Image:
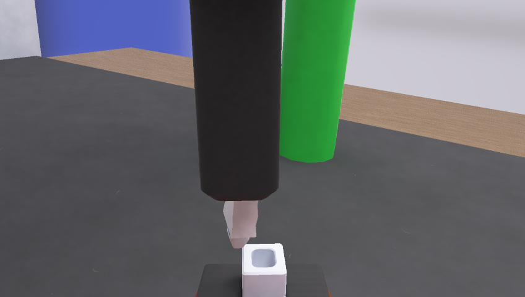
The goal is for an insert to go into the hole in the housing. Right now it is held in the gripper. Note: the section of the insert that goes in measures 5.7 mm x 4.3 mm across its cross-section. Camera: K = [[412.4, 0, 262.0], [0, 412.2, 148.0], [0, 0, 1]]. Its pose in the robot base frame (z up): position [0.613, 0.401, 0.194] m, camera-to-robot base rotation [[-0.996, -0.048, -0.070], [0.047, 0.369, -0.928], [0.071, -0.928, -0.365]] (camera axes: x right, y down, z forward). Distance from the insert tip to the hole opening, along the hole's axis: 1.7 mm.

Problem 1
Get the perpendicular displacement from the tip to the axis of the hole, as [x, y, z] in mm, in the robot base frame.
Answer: [-5.4, 2.4, 0.4]
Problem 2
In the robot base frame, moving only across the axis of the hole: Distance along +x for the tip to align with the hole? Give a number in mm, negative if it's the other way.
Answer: -5.4
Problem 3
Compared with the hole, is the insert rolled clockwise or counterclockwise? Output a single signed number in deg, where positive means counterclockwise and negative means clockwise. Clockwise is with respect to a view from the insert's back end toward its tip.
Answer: 10.5
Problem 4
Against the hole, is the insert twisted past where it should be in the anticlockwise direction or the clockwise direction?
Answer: anticlockwise
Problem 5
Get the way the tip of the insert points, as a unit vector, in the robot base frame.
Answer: [0.01, 0.04, -1.00]
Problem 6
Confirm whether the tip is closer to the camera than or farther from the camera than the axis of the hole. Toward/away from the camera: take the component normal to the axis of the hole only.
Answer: farther
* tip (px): [237, 244]
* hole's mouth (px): [263, 257]
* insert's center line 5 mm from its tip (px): [238, 223]
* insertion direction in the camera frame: [-0.01, 0.93, 0.37]
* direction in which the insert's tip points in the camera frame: [-0.08, 0.94, 0.33]
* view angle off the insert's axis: 57.4°
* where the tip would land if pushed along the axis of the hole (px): [237, 250]
